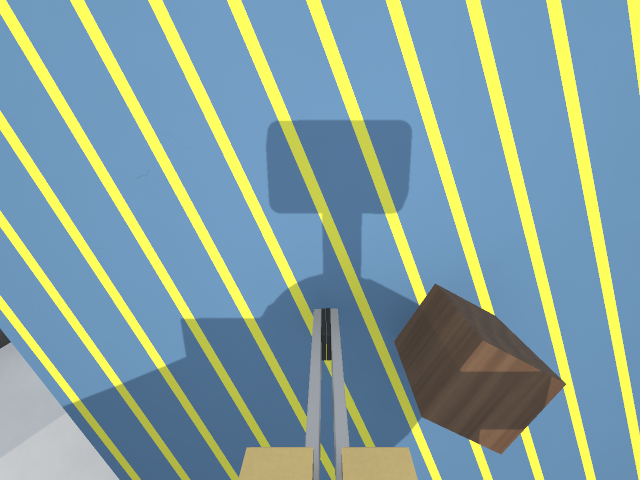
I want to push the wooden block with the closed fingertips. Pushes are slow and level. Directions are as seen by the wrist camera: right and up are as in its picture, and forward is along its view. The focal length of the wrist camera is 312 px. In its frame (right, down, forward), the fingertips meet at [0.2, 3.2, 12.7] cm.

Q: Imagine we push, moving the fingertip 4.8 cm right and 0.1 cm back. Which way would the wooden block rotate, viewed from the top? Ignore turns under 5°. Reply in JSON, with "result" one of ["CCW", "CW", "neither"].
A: {"result": "CW"}

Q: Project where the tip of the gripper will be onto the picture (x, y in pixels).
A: [445, 320]

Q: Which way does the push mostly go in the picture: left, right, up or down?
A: right

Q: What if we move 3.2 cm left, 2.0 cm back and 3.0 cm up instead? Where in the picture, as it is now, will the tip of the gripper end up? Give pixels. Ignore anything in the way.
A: [233, 246]

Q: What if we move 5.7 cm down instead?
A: [325, 459]
